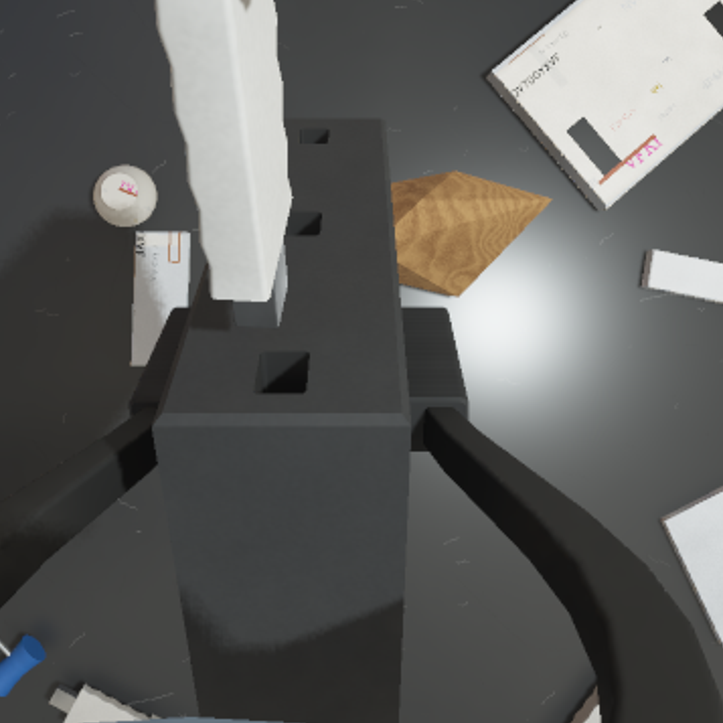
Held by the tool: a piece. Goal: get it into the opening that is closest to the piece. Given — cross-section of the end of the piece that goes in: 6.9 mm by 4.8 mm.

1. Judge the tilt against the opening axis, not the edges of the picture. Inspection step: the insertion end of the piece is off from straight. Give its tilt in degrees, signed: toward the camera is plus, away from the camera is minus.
-15°
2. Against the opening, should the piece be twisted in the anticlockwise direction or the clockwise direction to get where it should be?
anticlockwise
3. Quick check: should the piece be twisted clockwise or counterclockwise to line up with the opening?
counterclockwise
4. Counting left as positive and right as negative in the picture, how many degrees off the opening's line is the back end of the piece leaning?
2°
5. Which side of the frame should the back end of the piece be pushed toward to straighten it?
Right
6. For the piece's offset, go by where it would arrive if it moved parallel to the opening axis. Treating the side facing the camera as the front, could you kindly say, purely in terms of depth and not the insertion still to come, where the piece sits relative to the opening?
Behind it
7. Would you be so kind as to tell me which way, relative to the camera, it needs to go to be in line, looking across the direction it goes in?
Toward the camera
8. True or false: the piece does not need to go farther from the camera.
True
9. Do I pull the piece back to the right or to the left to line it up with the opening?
right
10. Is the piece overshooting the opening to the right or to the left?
left
